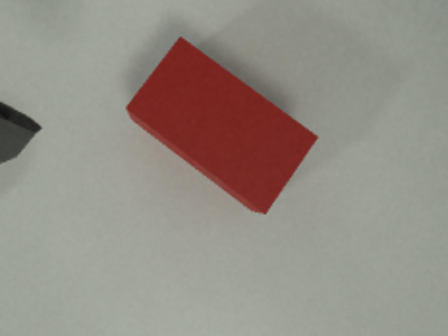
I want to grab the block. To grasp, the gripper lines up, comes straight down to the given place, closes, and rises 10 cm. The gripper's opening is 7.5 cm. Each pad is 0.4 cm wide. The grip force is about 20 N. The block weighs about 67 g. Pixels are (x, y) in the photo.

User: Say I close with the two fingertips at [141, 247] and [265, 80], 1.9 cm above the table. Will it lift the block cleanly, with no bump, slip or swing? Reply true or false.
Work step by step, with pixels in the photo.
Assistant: Way in: clear.
The fingers overlap it by 2.2 cm from their tips.
Width at the pads: 3.0 cm
Once gripped, the pads press on it head-on.
Weight: about 67 g
Center of mass: [217, 128], 0.4 cm horizontally from the middle of where it's gripped
The pads can hold that.
Answer: true
